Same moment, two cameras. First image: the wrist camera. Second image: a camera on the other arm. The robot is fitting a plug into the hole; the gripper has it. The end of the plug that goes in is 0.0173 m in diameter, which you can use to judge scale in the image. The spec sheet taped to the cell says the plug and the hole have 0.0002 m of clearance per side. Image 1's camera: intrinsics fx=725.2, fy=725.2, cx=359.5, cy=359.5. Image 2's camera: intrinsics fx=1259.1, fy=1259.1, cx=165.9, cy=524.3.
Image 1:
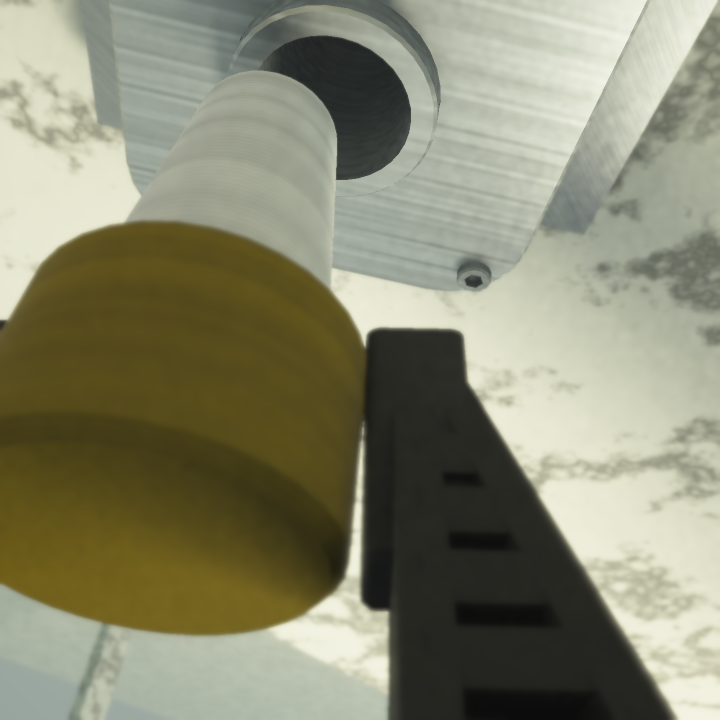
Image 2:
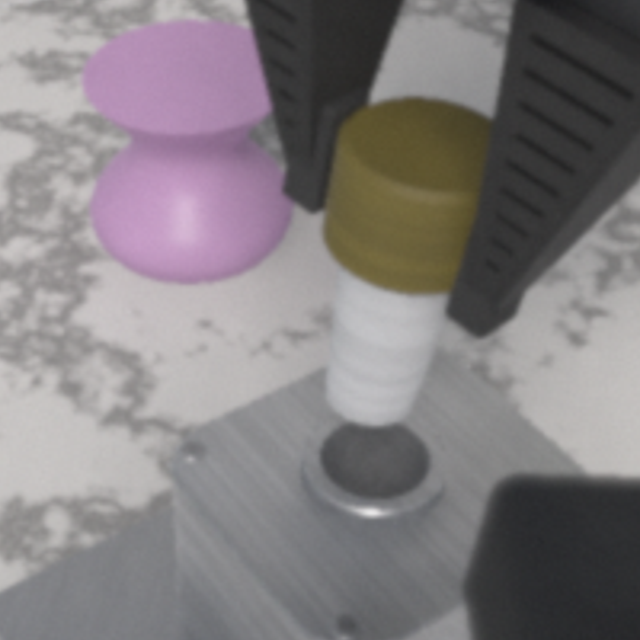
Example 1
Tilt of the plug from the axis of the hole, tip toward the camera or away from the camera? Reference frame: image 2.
toward

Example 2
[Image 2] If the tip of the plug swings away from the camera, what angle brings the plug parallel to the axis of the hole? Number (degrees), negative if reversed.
2

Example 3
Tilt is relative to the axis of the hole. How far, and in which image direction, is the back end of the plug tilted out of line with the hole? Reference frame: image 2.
5° to the right

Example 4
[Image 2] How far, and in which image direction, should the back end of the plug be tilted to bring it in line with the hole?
5° to the left

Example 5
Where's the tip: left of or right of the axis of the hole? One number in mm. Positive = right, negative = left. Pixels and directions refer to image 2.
-2.1

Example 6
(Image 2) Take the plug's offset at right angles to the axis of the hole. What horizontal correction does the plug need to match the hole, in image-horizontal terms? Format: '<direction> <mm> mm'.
right 2.1 mm

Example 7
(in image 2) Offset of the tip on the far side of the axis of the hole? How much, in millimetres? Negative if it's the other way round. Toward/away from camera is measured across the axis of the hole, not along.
5.1
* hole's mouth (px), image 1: [330, 114]
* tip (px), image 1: [267, 138]
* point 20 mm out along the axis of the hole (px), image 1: [295, 238]
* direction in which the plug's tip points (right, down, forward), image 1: [0.08, -0.73, 0.67]
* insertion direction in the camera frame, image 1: [0.14, -0.78, 0.61]
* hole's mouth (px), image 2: [374, 457]
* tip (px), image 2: [369, 394]
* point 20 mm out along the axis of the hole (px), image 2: [386, 366]
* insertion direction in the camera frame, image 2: [0.04, 0.64, 0.77]
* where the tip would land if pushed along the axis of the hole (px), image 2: [364, 434]
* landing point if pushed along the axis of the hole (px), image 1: [285, 88]

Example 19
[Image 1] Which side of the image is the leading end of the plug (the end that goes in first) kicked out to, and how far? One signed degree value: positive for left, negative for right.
2°

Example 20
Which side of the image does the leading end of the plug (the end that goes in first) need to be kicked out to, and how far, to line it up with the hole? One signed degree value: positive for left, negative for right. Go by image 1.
-2°

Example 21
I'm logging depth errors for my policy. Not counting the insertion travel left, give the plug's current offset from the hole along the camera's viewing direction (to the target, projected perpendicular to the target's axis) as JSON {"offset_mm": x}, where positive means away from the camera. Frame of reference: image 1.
{"offset_mm": -1.1}
